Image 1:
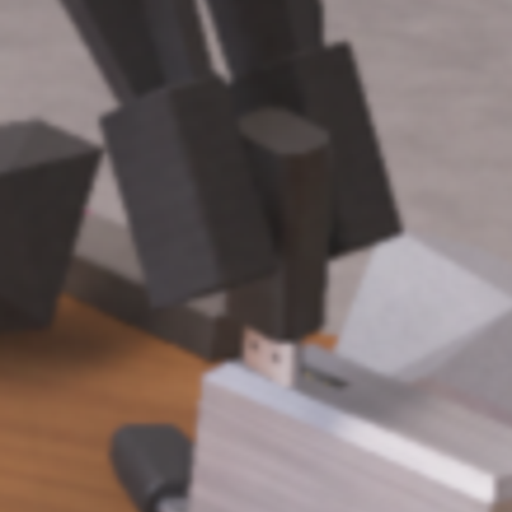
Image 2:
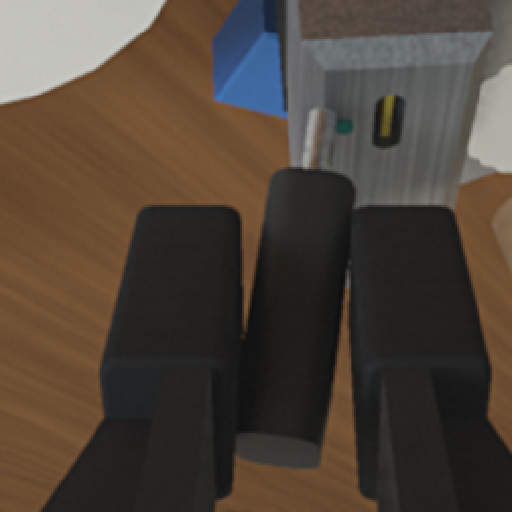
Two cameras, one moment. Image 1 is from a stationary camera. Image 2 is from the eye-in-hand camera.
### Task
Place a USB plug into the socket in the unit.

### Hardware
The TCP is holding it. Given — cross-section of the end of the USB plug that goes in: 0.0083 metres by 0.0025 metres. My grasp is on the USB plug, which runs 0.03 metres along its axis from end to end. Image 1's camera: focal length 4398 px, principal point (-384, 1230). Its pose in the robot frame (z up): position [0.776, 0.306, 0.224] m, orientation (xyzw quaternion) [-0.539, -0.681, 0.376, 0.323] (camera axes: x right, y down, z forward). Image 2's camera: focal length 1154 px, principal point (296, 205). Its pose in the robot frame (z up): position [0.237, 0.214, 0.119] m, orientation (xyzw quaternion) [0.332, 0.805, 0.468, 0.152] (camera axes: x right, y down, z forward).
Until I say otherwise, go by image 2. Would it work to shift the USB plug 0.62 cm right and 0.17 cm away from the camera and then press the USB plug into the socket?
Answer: Not yet. Tilt the USB plug's tail end 11.9° right and 4.7° toward the camera, pivoting on its tip. Then make that move, and slide it straight in.
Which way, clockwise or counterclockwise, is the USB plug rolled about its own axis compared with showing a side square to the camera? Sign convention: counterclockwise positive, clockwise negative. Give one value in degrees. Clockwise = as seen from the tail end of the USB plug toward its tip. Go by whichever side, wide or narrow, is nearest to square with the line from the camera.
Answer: 2.9
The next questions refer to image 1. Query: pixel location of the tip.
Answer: (272, 373)
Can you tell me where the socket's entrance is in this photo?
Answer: (319, 375)
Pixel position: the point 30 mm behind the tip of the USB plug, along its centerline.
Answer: (281, 134)
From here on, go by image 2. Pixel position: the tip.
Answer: (322, 129)
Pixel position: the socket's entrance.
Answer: (388, 122)
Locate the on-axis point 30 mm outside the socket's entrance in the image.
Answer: (427, 425)
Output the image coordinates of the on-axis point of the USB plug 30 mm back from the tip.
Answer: (277, 446)
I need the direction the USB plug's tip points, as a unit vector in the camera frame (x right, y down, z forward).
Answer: [0.13, -0.90, 0.42]
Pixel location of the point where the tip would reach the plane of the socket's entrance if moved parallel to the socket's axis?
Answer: (321, 119)
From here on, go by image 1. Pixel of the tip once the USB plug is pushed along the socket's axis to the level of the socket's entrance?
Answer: (271, 382)
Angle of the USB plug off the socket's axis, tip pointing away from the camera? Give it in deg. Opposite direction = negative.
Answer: 12.2
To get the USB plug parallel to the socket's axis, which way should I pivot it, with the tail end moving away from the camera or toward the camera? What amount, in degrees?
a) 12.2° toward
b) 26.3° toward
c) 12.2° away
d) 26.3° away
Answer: c
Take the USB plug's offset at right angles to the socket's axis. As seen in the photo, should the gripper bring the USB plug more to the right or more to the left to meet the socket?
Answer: It should bring it more to the right.
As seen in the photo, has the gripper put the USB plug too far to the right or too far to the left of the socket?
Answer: It has put it too far to the left.
